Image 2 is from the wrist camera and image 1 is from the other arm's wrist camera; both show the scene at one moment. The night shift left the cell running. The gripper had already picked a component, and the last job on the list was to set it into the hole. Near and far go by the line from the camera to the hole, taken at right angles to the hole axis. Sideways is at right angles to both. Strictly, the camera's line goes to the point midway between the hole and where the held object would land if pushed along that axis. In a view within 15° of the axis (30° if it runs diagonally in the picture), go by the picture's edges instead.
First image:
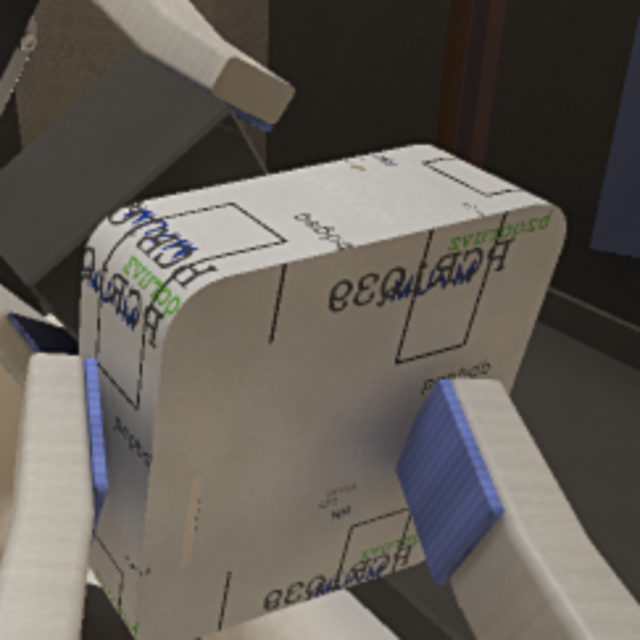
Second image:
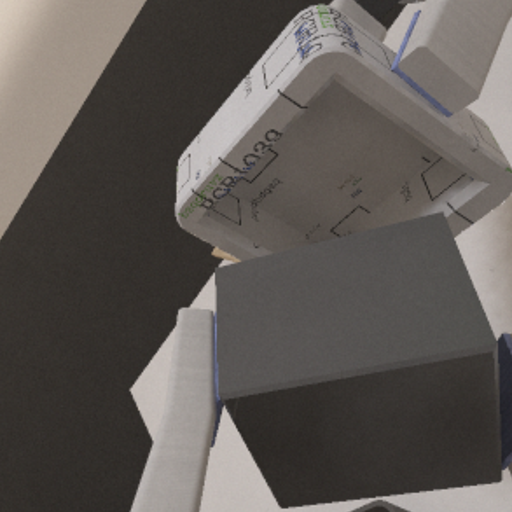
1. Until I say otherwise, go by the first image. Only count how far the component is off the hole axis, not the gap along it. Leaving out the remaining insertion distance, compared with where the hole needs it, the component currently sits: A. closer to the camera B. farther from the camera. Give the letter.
B
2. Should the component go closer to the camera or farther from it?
Closer
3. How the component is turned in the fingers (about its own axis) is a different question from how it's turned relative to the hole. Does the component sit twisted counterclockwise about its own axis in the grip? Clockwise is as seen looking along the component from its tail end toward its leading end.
Yes
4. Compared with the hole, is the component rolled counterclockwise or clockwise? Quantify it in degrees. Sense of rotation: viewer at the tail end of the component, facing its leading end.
Clockwise, 35°
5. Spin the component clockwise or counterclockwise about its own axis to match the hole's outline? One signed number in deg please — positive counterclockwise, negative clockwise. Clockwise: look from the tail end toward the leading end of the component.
35
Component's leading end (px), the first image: (184,276)
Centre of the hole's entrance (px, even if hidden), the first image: (249,358)
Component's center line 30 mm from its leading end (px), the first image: (106,207)
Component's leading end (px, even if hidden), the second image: (342,310)
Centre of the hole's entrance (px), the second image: (336,203)
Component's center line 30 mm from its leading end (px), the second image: (366,428)
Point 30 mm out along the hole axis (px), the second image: (357,292)
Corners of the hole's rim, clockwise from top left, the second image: (335,84), (477,185), (337,293), (206,220)
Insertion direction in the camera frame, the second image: [0.06, -0.72, 0.69]
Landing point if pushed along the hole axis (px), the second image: (324,225)
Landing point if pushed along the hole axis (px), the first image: (283,362)
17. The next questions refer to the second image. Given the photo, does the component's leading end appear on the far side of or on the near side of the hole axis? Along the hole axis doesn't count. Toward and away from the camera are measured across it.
Far side
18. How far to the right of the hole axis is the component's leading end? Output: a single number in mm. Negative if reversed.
-4
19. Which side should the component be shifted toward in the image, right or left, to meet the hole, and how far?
Right, 4 mm
